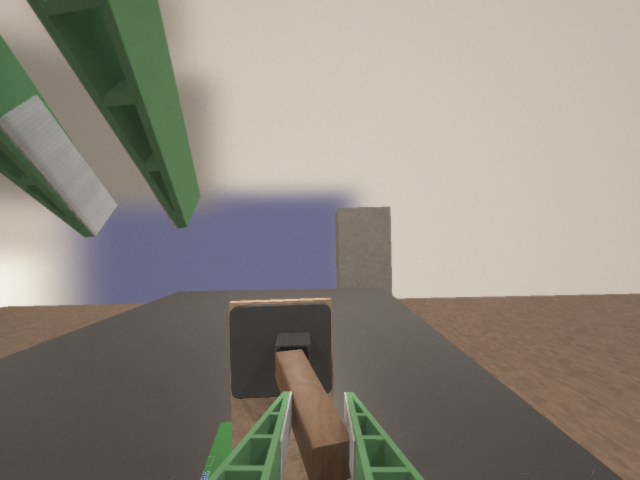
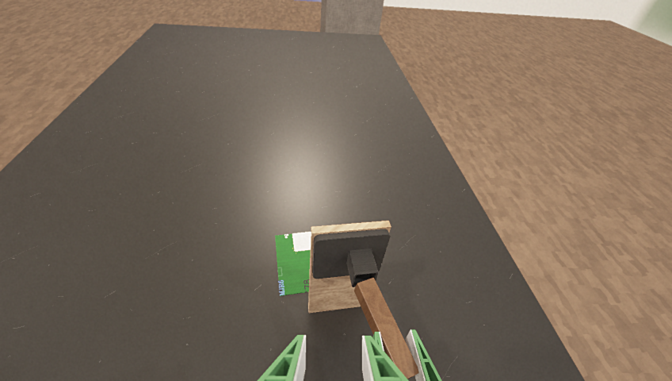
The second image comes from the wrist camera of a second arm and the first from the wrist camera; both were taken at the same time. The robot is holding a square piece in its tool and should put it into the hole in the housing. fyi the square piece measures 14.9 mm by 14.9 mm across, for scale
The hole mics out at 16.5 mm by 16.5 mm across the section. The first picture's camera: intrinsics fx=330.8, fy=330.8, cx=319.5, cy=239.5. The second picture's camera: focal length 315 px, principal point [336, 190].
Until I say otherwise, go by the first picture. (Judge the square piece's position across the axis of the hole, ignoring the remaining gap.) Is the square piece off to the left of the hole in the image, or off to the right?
It's off to the left.
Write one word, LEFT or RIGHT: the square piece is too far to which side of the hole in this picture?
LEFT
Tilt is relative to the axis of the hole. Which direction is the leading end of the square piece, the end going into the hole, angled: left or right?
left
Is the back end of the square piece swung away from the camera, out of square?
Yes
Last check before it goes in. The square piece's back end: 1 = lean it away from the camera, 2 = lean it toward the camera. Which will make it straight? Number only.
2
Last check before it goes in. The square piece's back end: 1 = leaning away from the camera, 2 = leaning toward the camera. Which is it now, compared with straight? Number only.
1
